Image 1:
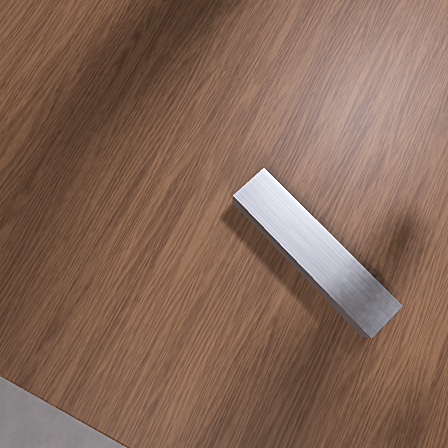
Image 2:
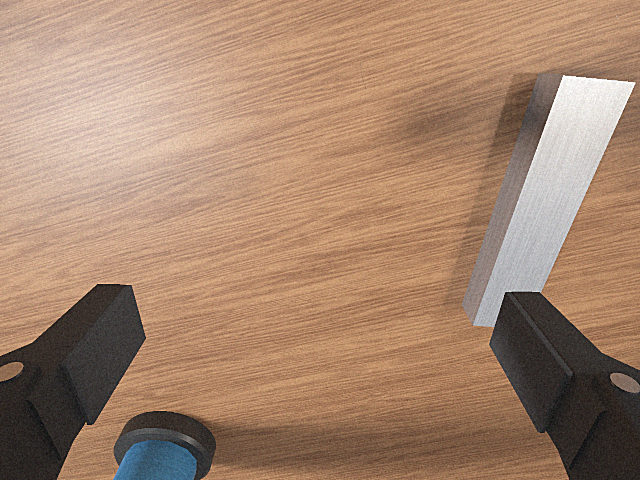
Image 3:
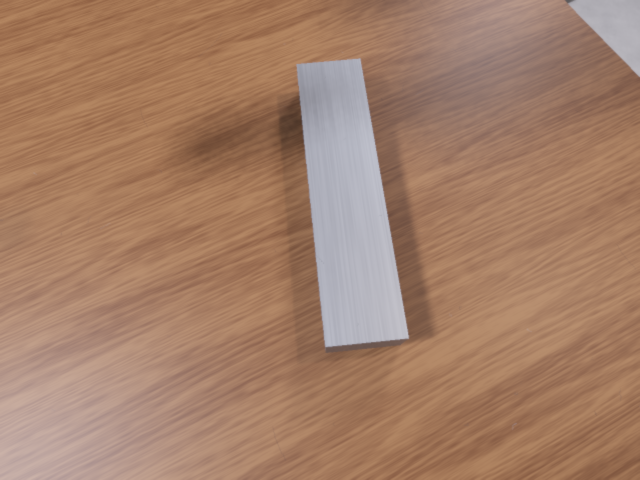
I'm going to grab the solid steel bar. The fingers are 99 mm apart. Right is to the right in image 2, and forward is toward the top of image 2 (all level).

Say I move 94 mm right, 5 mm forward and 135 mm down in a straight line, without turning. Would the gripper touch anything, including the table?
Yes.
